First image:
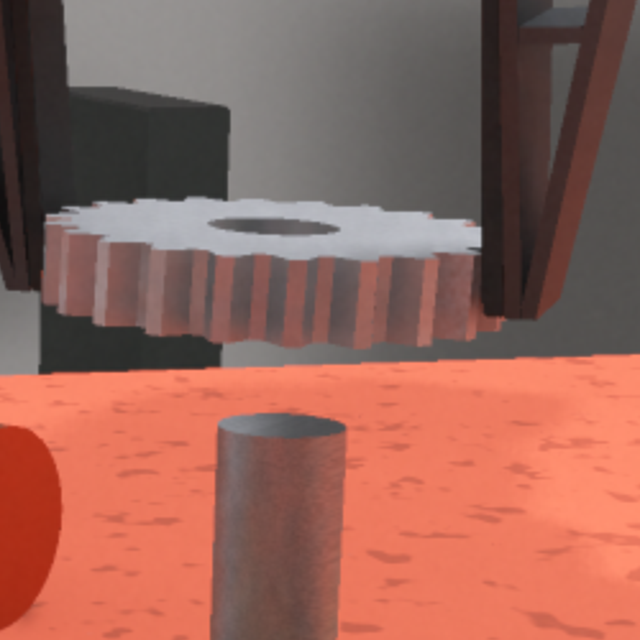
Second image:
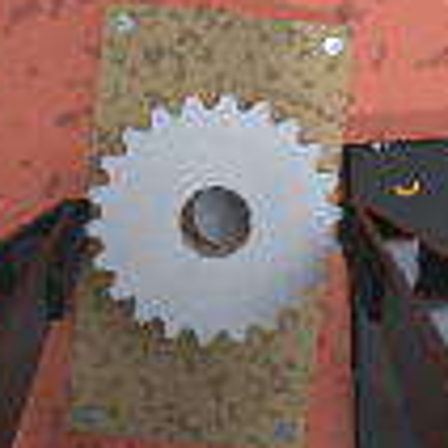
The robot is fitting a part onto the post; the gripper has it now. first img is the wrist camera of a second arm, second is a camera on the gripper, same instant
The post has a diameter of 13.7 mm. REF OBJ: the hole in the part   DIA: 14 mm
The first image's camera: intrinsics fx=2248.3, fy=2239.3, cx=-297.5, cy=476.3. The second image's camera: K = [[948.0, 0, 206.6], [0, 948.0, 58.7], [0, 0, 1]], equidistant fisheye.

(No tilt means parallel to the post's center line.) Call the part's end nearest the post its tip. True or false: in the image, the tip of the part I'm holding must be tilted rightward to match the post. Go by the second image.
True
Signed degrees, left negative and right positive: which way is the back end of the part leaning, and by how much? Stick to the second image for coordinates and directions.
+2.3°
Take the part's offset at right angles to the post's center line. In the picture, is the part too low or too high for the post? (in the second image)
It's too high in the picture.
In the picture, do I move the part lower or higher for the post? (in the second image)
Move it lower in the picture.
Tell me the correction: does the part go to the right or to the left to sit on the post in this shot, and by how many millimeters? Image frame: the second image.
To the right, 3.0 millimeters
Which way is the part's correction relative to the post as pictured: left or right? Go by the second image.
Right
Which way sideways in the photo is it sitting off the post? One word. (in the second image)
left
